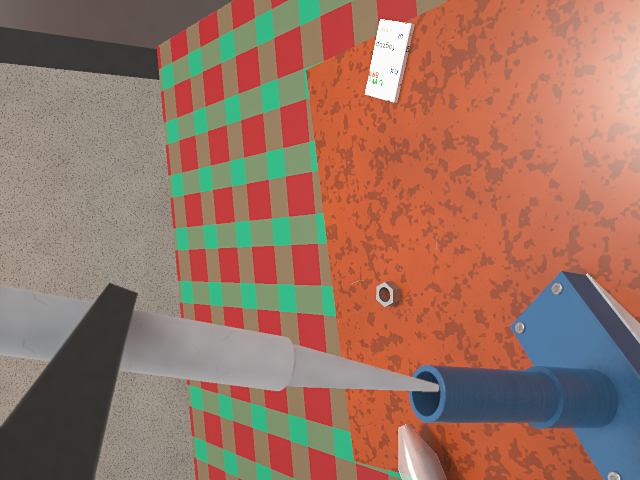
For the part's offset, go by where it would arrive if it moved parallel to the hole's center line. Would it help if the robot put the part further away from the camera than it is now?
Yes
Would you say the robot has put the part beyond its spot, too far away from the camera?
No
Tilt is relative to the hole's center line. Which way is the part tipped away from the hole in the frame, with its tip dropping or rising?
dropping
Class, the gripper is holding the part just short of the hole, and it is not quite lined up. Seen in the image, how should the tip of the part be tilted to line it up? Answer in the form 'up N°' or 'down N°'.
up 5°
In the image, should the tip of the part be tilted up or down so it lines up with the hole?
up
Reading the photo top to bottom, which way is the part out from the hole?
Toward the top
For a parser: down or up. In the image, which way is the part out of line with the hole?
up
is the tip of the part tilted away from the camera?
yes
